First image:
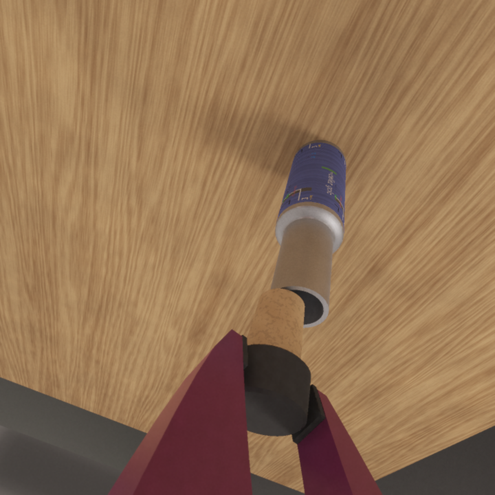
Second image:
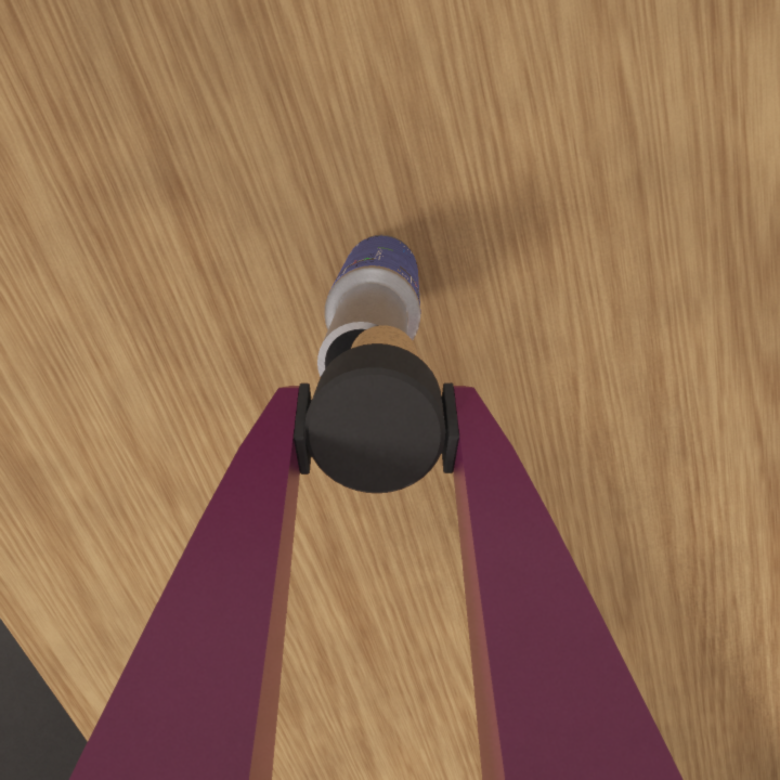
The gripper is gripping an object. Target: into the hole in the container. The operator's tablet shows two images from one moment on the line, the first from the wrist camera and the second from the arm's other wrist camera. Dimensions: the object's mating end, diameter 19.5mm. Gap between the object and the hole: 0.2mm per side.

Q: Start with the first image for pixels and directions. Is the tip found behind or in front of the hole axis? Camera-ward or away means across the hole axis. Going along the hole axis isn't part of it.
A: In front
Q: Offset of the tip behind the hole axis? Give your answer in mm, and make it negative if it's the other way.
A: -1.2
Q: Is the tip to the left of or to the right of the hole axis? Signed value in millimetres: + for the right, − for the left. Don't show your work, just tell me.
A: -6.2
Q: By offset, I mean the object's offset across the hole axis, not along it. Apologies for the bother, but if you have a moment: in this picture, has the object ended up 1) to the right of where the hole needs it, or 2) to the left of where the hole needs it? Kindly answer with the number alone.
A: 2
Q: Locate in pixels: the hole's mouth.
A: (297, 307)
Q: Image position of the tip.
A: (281, 304)
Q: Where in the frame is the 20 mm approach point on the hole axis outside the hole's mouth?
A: (290, 351)
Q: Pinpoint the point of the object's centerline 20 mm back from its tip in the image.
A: (273, 348)
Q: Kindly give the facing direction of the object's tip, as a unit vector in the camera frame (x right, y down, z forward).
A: [0.21, -0.63, 0.75]
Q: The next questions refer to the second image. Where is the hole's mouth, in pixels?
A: (362, 364)
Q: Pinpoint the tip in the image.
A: (383, 357)
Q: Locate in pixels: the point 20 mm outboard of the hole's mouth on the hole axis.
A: (355, 395)
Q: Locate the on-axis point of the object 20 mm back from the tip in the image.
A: (380, 387)
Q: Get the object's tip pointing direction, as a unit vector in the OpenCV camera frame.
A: [0.03, -0.39, 0.92]
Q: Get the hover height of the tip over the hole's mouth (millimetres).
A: 1.0
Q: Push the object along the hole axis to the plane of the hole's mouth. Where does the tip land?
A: (383, 356)
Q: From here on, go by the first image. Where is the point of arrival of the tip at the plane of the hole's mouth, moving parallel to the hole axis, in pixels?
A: (282, 302)
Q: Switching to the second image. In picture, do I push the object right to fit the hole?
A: No
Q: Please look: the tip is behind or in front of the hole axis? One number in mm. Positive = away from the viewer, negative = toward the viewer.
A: -3.3
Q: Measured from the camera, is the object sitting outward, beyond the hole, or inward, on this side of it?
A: Inward
